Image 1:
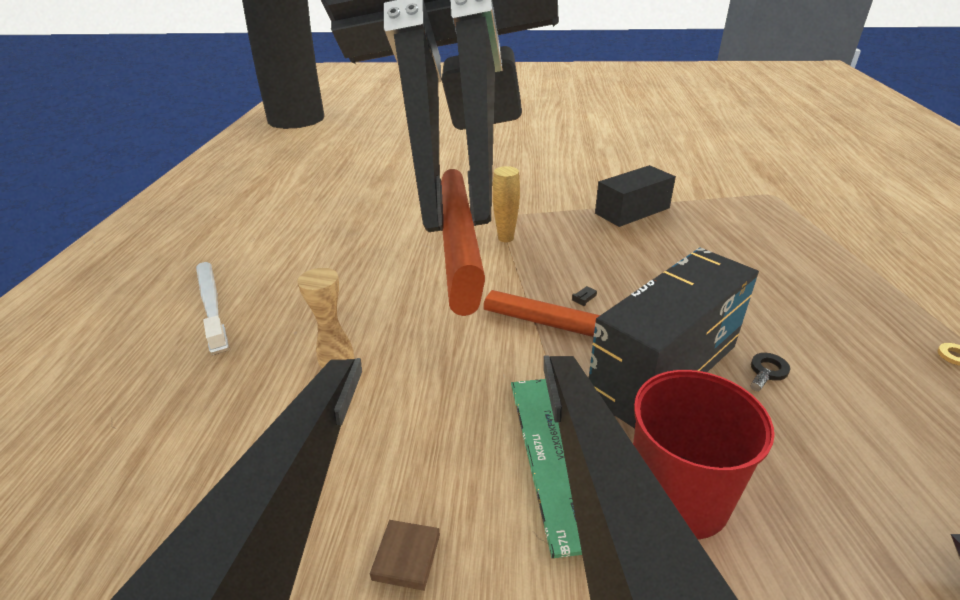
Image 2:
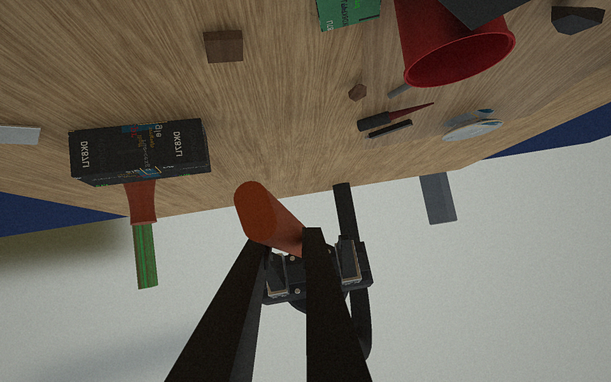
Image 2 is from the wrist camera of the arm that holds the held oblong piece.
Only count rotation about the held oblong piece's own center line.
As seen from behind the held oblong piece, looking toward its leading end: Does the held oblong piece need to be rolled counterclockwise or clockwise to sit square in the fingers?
Clockwise

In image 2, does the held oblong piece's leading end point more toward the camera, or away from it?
Away

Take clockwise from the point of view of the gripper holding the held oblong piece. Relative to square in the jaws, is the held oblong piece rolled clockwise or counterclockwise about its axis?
Counterclockwise

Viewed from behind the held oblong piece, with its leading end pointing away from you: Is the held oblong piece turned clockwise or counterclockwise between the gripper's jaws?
Counterclockwise

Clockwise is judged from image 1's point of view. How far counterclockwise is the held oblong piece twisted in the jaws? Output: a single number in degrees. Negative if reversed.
-21
